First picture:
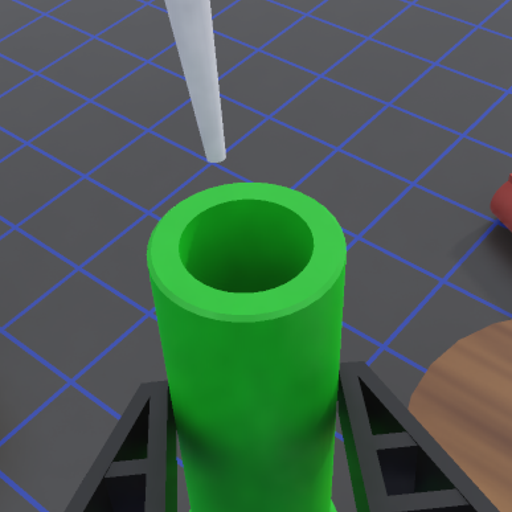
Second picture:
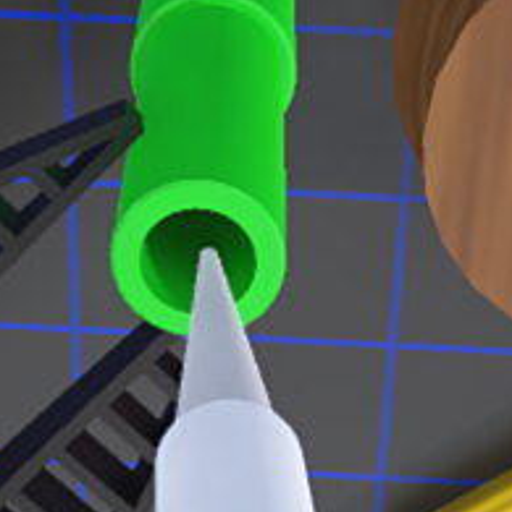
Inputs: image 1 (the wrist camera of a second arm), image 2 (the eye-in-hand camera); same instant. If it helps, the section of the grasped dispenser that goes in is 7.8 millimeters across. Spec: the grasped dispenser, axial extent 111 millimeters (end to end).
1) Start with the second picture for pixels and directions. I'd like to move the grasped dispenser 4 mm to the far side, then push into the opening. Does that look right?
Not yet. Tilt the grasped dispenser's back end 2.6 degrees left and 10.6 degrees to the far side, pivoting on its tip. Then make that move, and slide it straight in.
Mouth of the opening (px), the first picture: x=246, y=243
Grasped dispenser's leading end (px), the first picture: x=216, y=158
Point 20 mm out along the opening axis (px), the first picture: x=234, y=28
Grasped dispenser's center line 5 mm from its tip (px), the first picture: x=206, y=101
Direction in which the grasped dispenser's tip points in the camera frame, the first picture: [0.12, 0.77, 0.62]
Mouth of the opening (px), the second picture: x=197, y=262
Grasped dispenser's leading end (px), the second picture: x=208, y=256
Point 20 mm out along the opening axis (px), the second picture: x=189, y=366
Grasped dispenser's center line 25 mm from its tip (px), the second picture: x=217, y=345
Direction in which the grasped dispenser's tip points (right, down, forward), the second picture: [-0.06, -0.43, 0.90]
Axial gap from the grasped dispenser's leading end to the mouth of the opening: 6 mm
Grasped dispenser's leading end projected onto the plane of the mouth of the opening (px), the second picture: x=210, y=226
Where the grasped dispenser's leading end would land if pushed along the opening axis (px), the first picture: x=221, y=217
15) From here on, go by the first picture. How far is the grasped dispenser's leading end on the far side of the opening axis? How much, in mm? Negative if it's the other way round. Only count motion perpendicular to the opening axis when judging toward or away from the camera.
4
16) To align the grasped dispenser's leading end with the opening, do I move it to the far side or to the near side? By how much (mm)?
Near side, 4 mm
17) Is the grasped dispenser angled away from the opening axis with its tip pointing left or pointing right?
Right
